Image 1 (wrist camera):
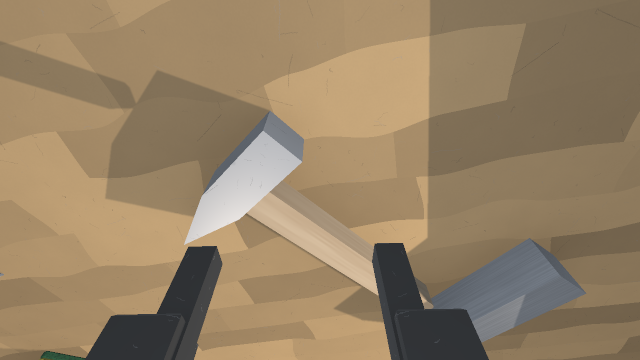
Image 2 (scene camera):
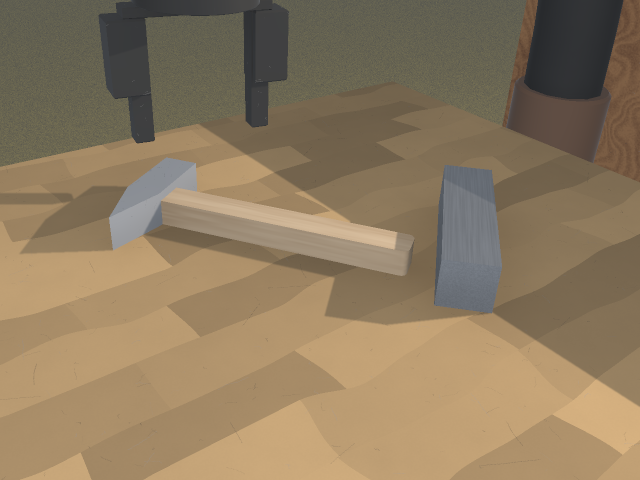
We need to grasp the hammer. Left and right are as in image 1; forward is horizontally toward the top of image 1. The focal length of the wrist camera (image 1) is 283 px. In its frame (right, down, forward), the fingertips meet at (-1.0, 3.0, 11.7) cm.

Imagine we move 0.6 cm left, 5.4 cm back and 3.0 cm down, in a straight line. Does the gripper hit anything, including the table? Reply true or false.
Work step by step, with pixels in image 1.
Path of the gripper's tip: (296, 252) to (294, 271)
Height above the table: 5.5 cm to 2.4 cm
Nothing is in the way.
Answer: false

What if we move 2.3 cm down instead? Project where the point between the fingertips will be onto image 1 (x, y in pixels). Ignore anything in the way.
(299, 214)

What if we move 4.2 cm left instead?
(196, 252)

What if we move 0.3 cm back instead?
(297, 256)

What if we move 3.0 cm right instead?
(369, 251)

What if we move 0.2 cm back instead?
(296, 255)

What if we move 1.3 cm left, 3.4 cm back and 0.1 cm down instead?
(273, 296)

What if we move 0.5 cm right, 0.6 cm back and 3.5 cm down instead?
(311, 206)
